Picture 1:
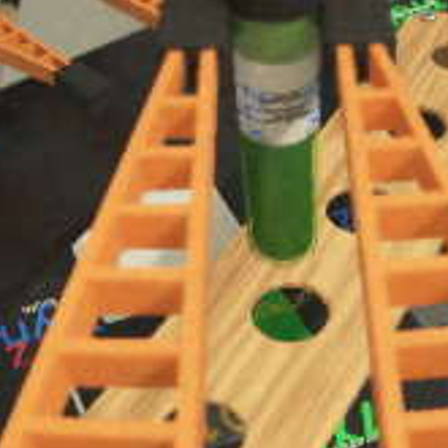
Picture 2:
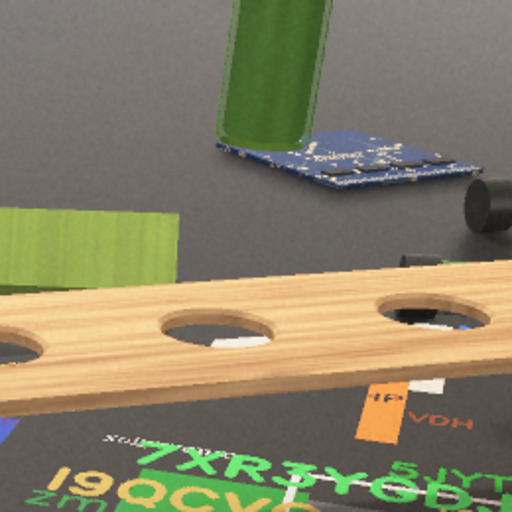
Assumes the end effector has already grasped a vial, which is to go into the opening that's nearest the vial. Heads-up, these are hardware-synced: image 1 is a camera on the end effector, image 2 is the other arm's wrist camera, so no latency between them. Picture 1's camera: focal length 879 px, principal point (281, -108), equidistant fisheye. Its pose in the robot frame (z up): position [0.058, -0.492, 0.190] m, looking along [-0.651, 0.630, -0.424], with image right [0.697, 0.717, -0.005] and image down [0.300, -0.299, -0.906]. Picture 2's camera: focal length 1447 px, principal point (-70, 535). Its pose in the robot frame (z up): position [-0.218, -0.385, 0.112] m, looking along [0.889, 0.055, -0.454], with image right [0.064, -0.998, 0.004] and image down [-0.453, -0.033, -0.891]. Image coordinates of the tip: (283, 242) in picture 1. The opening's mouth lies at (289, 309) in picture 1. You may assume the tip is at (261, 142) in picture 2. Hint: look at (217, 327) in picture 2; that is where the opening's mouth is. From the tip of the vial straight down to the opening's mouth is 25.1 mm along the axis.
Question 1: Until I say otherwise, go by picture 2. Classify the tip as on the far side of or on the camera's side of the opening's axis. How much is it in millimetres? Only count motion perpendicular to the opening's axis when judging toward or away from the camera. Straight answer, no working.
Far side, 3 mm
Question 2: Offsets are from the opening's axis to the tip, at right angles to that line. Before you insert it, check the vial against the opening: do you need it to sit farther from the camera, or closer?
Closer
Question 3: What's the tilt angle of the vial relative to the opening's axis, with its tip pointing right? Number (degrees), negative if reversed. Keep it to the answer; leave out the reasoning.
-2.6
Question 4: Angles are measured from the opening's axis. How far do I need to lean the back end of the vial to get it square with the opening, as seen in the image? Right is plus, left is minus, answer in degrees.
-2.6°
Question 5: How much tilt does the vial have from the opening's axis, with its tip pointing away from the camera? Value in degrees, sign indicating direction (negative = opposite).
-1.7
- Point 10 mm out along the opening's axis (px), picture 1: (289, 279)
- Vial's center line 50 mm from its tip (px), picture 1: (274, 21)
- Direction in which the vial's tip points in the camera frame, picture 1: [0.03, 0.88, 0.47]
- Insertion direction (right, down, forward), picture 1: [0.01, 0.91, 0.42]
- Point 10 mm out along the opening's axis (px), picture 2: (224, 257)
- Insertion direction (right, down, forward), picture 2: [0.00, 0.89, 0.45]
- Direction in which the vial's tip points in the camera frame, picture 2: [-0.06, 0.90, 0.44]
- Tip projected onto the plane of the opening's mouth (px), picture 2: (241, 323)
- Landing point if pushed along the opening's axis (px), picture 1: (283, 324)
